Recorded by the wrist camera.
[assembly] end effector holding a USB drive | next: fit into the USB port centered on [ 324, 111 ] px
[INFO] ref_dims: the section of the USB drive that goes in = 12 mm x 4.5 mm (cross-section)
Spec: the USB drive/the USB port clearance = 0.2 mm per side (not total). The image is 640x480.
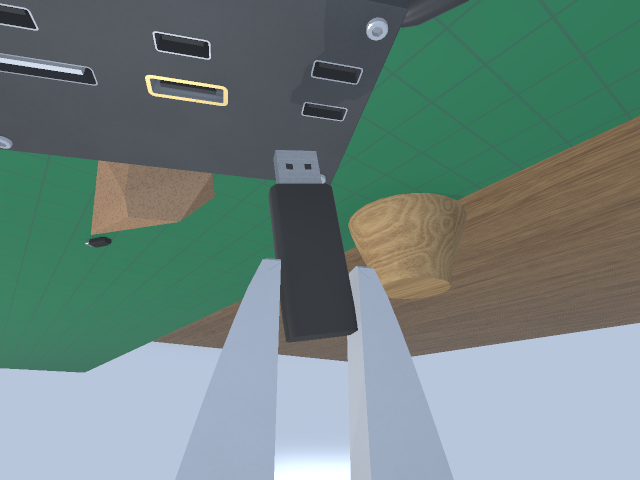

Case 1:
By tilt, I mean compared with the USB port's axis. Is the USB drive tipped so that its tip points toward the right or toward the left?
Its tip points toward the left.
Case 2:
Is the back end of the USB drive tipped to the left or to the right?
right
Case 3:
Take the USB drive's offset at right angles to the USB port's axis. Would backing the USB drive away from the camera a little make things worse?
Yes
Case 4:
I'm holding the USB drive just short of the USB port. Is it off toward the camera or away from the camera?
It's off away from the camera.
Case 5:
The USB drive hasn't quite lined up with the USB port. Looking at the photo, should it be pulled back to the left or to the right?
It should be pulled back to the right.
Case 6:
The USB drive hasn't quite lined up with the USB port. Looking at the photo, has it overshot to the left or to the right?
It has overshot to the left.
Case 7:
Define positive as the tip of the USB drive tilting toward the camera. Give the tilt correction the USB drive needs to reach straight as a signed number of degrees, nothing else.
-2
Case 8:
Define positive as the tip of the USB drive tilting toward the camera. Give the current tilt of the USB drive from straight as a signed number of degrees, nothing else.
2
